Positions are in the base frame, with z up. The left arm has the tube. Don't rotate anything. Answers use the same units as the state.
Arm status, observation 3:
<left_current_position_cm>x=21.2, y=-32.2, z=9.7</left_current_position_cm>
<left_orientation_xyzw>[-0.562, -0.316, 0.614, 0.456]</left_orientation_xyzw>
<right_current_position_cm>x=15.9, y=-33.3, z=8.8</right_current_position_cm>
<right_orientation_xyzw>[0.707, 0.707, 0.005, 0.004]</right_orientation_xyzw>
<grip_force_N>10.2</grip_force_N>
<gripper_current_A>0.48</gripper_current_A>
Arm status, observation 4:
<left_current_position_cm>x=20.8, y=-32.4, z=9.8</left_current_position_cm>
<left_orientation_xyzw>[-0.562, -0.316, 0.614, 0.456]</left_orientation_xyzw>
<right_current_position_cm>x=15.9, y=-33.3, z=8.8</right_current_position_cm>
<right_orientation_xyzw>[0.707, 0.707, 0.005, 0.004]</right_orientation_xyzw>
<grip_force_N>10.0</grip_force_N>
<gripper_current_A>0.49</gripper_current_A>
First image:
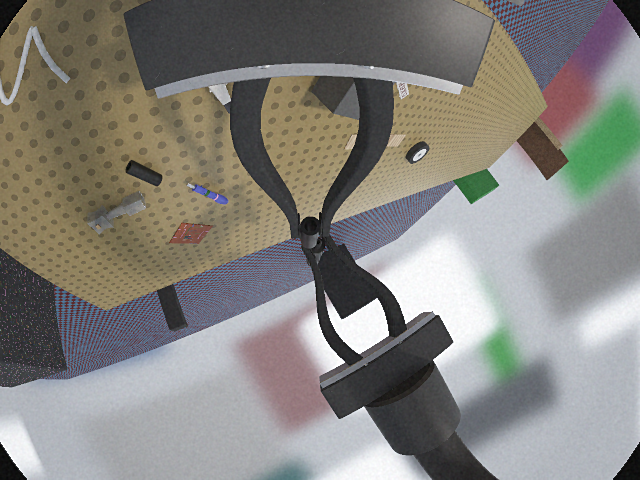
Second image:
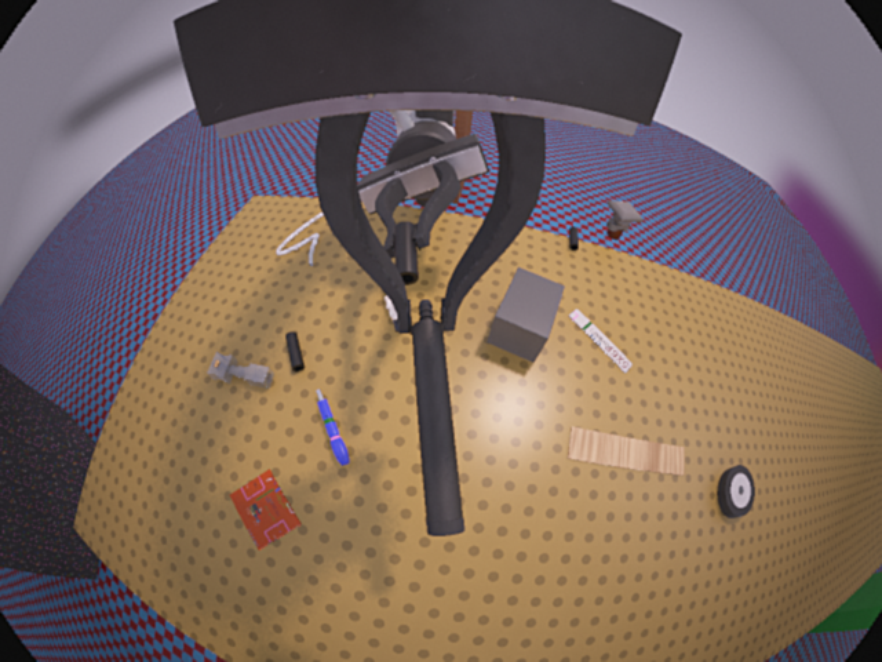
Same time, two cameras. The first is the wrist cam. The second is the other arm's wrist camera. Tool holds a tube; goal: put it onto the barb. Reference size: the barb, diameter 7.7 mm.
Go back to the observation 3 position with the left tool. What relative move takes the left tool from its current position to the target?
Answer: x=0.4, y=0.2, z=-0.1
